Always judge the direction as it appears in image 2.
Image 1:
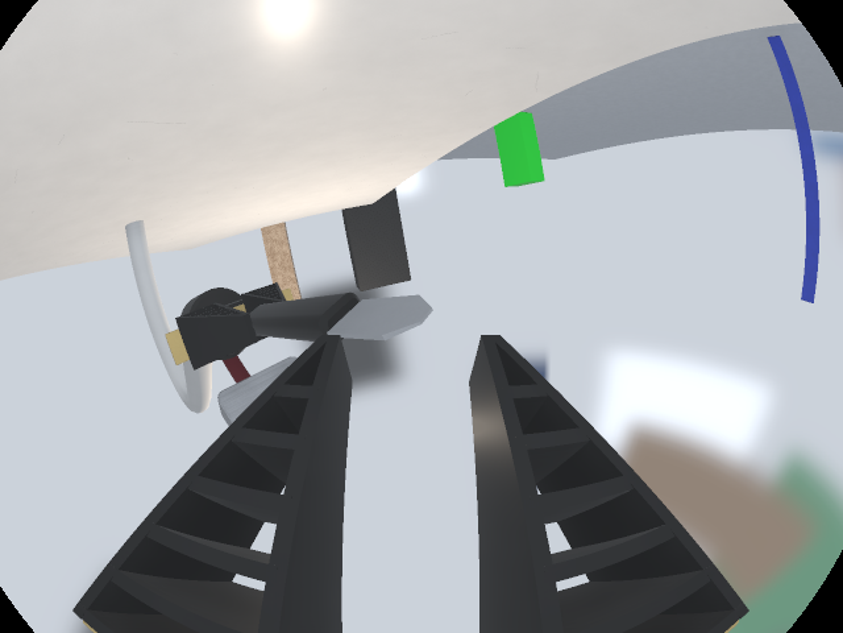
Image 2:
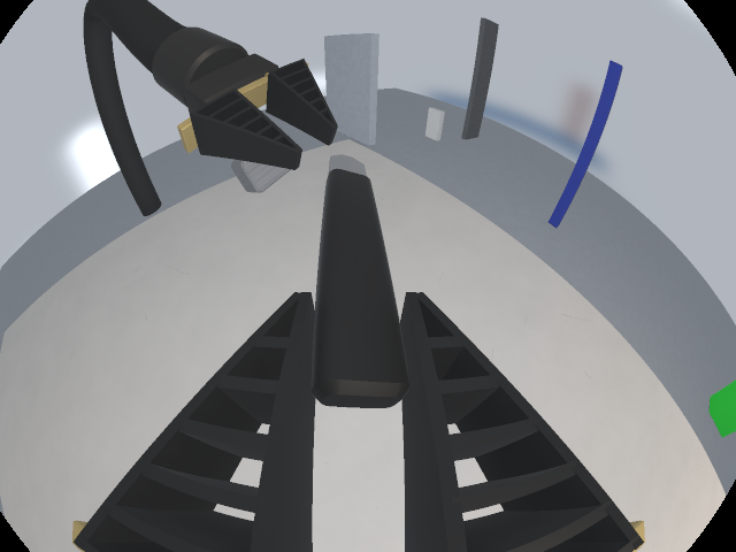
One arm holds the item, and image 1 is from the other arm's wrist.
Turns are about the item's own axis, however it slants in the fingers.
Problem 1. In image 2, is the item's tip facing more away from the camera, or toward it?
away
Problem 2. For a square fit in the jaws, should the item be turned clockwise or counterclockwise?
counterclockwise
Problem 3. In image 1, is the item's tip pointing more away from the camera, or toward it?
toward
